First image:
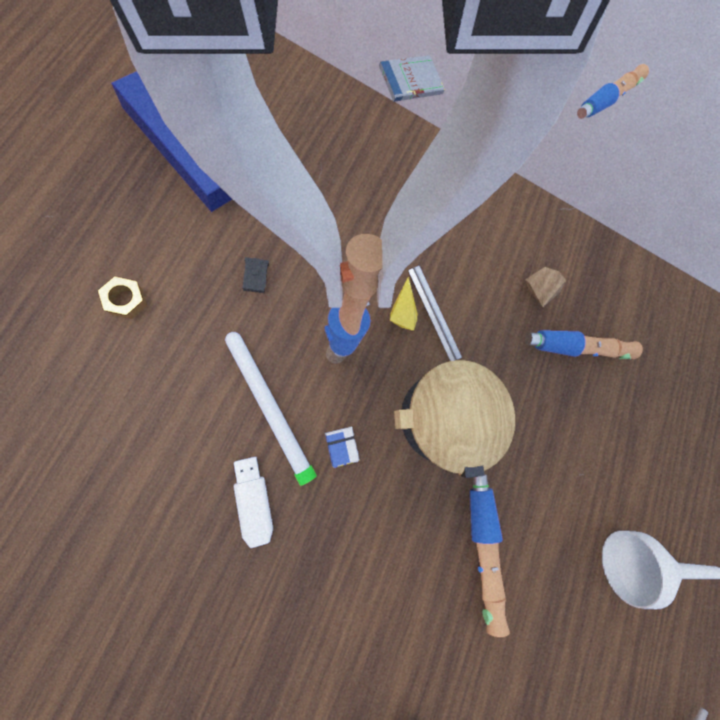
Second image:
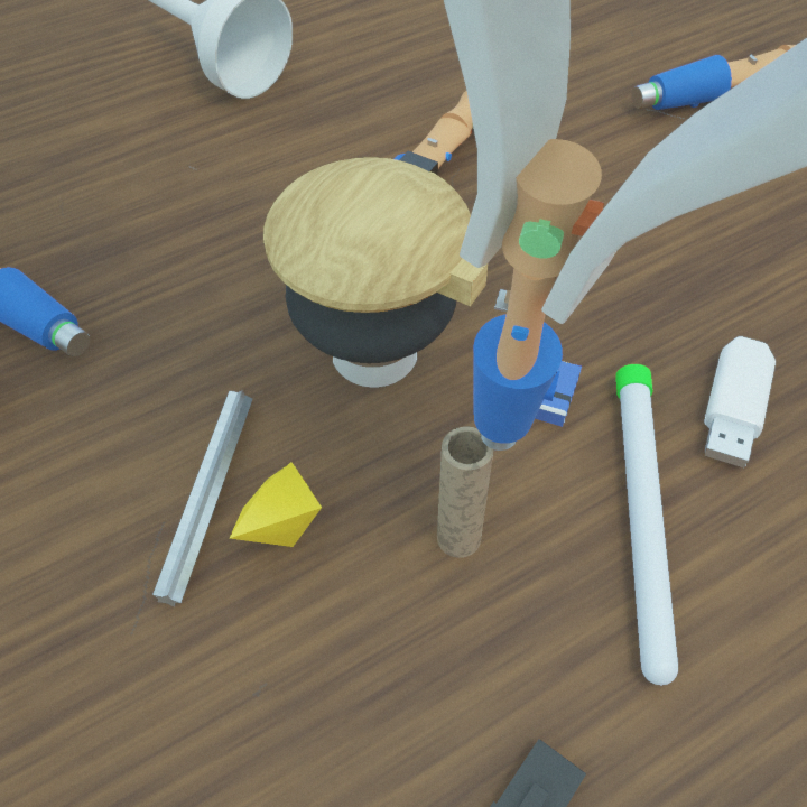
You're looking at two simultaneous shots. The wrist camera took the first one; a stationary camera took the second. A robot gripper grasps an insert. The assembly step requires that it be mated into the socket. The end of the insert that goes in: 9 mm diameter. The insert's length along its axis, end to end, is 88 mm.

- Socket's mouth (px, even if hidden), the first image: (349, 336)
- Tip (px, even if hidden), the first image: (341, 348)
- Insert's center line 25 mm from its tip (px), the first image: (346, 330)
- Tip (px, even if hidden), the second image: (499, 434)
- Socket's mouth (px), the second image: (467, 446)
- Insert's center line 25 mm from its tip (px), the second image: (510, 382)
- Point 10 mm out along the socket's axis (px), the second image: (470, 422)
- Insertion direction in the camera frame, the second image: [0.01, 0.59, 0.80]
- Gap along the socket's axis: 0.8 mm
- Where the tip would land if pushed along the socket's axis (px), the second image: (498, 436)
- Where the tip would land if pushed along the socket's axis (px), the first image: (341, 348)

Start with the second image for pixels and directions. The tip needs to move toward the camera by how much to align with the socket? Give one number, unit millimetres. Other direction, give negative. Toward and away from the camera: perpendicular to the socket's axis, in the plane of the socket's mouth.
4.3

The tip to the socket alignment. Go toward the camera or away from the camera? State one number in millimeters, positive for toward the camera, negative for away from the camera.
4.3

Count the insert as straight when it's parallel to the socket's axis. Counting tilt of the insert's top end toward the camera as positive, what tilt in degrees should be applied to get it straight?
-8°

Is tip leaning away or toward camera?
away

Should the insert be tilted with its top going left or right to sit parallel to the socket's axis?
Left

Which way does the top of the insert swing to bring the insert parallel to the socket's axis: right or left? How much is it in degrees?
2° left

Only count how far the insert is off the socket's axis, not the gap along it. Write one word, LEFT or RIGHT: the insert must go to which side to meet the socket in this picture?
LEFT

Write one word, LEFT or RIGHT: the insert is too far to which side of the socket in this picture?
RIGHT
